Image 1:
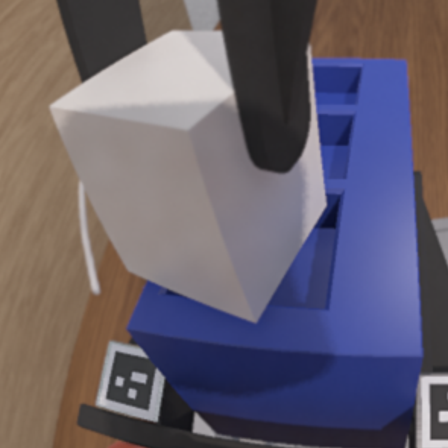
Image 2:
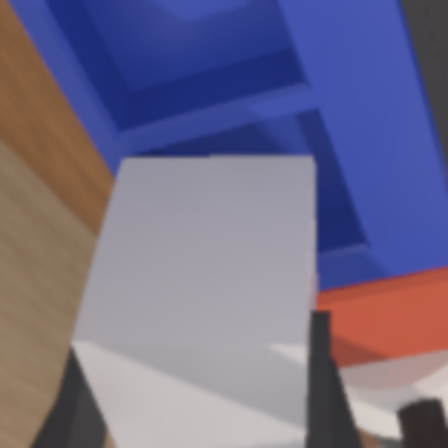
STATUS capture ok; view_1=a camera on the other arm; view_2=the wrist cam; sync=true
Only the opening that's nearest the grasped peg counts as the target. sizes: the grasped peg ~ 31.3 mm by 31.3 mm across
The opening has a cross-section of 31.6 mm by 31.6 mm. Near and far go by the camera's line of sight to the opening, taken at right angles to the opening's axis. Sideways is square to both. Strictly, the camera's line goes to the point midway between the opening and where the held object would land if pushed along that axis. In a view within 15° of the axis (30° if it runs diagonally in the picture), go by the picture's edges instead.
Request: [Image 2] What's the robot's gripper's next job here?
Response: Turn the grasped peg 15.9 deg anticlockwise, as seen from its tail end. Shift the grasped peg 4.4 mm to the right and 4.3 mm nearer to the camera. Then slide it straight in.
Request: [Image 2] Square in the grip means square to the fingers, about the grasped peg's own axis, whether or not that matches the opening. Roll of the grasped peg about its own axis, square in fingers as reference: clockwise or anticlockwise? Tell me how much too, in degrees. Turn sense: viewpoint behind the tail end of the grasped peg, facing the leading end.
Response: 0.0 deg
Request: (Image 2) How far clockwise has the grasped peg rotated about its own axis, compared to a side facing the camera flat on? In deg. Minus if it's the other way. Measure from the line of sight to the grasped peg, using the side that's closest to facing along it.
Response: -11.5
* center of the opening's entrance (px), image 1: (257, 237)
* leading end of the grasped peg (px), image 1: (227, 238)
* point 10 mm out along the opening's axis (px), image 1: (248, 200)
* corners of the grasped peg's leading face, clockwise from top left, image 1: (209, 178), (326, 205), (256, 323), (128, 270)
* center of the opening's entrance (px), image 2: (253, 204)
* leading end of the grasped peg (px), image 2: (225, 225)
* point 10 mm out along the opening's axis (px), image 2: (249, 246)
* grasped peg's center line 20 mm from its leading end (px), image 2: (213, 315)
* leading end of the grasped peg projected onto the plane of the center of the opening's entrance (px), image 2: (226, 220)
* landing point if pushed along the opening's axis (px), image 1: (228, 243)
